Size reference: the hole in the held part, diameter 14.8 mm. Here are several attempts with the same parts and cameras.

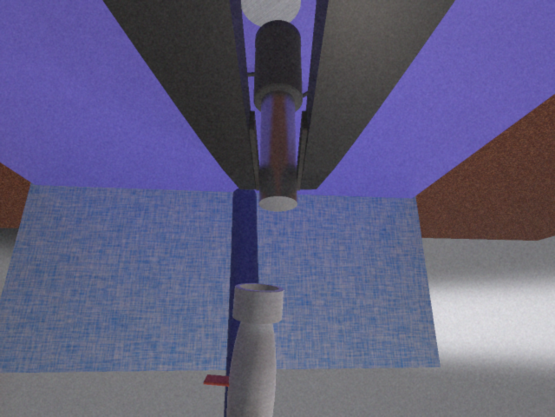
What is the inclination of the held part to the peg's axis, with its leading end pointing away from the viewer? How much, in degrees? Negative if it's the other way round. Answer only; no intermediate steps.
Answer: -18
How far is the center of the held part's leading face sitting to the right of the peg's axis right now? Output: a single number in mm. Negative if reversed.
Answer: -6.6
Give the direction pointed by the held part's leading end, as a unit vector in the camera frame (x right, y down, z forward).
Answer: [0.07, -0.99, 0.08]
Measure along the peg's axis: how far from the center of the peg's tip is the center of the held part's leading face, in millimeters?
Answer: 27.1 mm

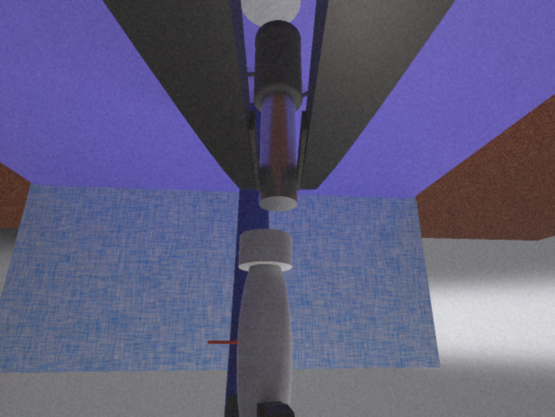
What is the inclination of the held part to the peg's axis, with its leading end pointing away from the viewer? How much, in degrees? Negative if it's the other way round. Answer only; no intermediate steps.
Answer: 0
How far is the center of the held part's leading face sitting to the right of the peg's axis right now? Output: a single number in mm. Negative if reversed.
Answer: -4.4
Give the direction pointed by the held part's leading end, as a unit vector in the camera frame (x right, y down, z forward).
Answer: [0.00, -0.93, 0.38]
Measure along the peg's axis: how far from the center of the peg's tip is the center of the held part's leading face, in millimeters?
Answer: 11.6 mm

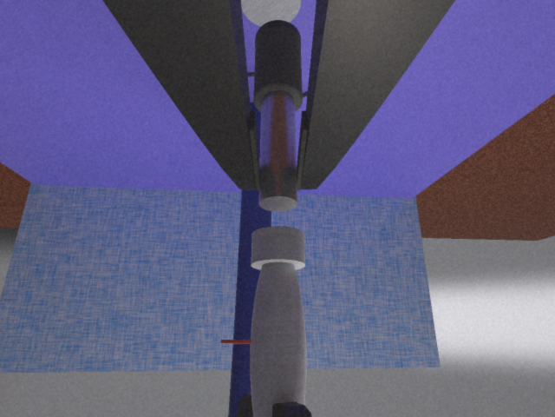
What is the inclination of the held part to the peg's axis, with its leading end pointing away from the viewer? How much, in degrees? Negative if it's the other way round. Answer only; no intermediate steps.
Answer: 0
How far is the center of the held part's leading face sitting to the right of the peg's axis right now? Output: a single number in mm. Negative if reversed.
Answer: 0.0
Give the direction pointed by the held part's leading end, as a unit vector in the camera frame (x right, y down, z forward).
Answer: [0.00, -0.93, 0.38]
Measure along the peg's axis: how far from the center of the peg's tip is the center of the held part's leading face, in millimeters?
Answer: 11.4 mm

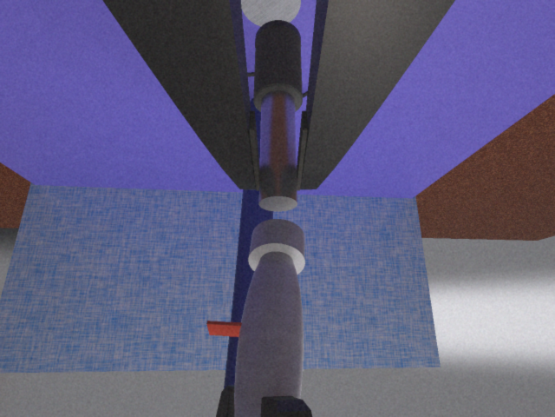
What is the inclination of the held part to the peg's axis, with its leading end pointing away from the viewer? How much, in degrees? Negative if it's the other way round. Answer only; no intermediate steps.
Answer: 25
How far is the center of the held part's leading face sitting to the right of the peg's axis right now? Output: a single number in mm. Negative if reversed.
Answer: 0.1
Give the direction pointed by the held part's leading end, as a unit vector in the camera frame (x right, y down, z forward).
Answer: [0.05, -0.67, 0.74]
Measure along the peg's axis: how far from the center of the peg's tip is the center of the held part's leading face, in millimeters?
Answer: 12.5 mm

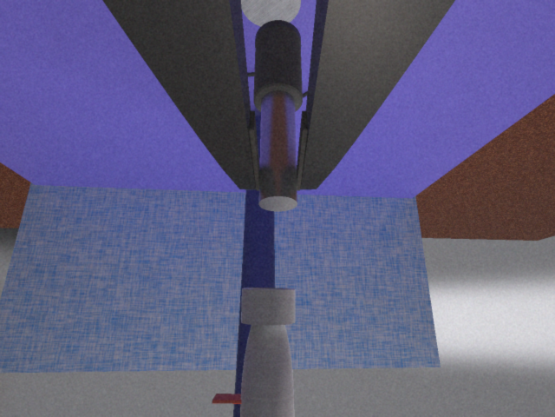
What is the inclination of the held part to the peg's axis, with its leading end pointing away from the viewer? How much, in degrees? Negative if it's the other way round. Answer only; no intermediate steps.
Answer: -10
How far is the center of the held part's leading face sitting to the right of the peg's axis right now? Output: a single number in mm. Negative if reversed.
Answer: -3.3
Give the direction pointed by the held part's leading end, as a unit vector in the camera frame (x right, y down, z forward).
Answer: [0.01, -0.98, 0.22]
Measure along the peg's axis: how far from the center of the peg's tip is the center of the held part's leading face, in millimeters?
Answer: 29.1 mm

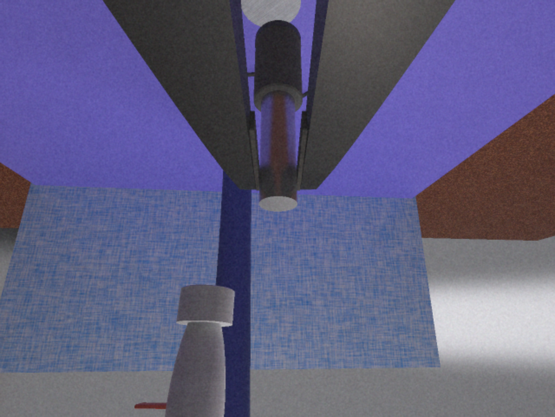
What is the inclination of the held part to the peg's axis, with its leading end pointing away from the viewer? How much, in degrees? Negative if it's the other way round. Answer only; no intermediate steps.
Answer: 3
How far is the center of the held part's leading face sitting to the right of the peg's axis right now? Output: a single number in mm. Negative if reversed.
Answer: -23.5
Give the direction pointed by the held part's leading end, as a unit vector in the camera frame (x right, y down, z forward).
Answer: [0.02, -0.90, 0.43]
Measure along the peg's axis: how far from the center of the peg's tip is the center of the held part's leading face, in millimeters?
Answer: 29.6 mm

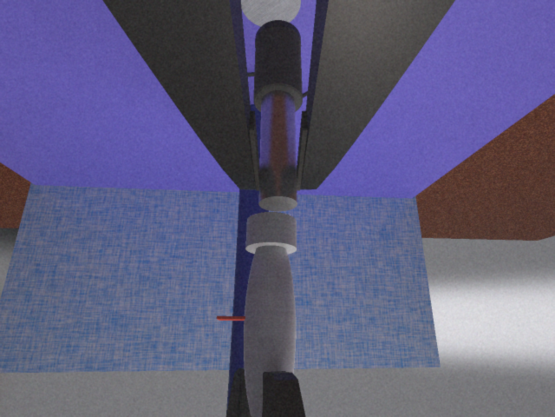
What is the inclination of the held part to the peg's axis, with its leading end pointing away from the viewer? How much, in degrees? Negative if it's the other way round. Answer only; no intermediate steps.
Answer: 0
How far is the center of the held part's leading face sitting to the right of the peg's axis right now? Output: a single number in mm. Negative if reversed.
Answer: -2.4
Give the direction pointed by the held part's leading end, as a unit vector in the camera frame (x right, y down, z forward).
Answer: [0.01, -0.93, 0.37]
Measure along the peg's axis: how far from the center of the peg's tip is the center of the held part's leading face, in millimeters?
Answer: 4.4 mm

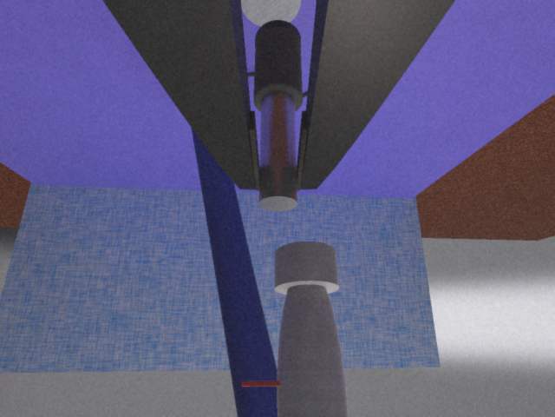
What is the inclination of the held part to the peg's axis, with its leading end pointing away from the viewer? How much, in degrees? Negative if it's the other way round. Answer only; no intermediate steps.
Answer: 5
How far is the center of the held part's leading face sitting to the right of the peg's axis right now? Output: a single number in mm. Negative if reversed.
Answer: 8.6
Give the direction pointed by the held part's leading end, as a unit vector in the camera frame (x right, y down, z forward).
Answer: [-0.01, -0.89, 0.45]
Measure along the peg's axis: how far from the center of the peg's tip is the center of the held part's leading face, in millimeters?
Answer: 21.4 mm
